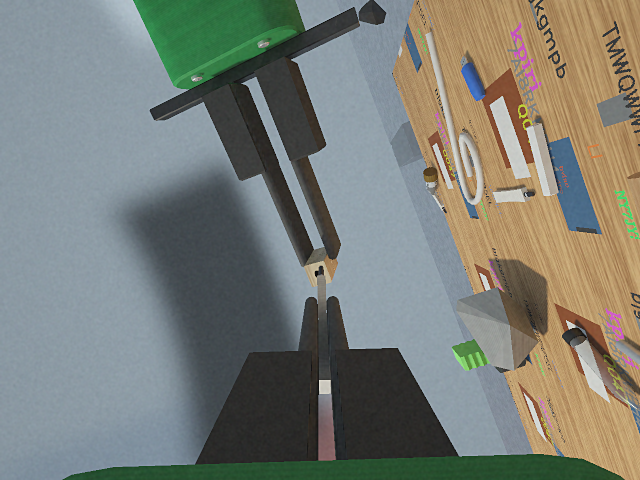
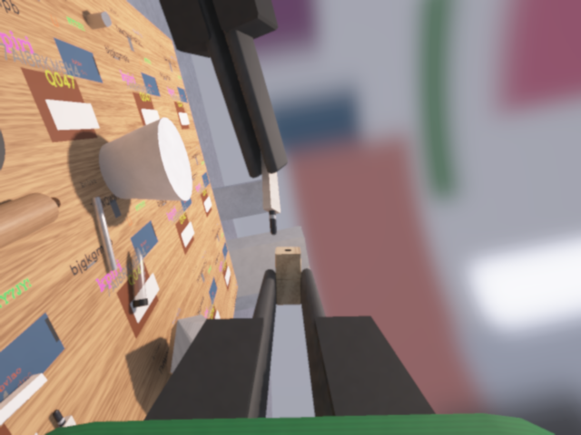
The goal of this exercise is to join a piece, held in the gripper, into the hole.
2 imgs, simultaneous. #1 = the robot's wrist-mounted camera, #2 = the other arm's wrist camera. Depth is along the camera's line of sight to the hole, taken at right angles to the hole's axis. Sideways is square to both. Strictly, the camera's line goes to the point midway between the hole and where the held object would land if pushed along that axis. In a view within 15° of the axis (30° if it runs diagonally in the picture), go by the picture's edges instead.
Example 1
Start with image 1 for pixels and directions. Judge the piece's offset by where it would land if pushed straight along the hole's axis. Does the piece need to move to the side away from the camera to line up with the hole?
Yes

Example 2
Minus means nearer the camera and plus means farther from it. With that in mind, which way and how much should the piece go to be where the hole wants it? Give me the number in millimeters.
+9.0 mm

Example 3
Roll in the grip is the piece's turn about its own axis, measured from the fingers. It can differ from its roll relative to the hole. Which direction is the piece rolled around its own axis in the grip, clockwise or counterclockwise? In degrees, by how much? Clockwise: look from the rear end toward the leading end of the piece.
Can't tell exactly from this view: somewhere between 6 deg clockwise and 31 deg counterclockwise. I'd look again from closer, or from another side.

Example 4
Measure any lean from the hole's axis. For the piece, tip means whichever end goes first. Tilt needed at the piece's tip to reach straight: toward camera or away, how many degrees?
Away, 15°

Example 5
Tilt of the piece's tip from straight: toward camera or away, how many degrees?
Toward, 15°

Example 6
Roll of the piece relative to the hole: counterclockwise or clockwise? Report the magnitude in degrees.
Hard to tell from this view: probably between 54 deg clockwise and 17 deg clockwise. I'd look again from closer, or from another side.

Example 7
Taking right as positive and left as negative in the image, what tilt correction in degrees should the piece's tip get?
18°

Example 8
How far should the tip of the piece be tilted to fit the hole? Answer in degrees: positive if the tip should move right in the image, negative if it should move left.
+18°

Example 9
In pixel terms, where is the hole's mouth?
[317, 274]

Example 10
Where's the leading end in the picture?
[321, 267]

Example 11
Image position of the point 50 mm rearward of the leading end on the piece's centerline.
[323, 362]

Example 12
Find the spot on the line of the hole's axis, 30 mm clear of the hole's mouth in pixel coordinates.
[304, 303]

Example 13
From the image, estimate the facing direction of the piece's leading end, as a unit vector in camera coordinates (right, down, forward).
[-0.02, -0.64, 0.77]

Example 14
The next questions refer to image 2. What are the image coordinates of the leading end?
[273, 234]

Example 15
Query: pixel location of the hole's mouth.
[288, 250]

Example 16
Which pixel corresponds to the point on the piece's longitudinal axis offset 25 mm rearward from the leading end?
[270, 181]

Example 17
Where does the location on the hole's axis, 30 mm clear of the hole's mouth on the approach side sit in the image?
[287, 185]

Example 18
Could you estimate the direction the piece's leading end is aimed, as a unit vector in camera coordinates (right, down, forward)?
[0.08, 0.96, -0.26]

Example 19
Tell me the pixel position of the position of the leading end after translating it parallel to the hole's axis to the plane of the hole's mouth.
[274, 254]

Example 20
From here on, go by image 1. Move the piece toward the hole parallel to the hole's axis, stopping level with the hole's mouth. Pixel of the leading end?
[324, 260]

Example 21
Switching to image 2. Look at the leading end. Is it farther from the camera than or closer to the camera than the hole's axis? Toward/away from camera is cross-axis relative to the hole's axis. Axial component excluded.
closer

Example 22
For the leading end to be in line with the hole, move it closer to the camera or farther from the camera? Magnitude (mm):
farther, 6.5 mm
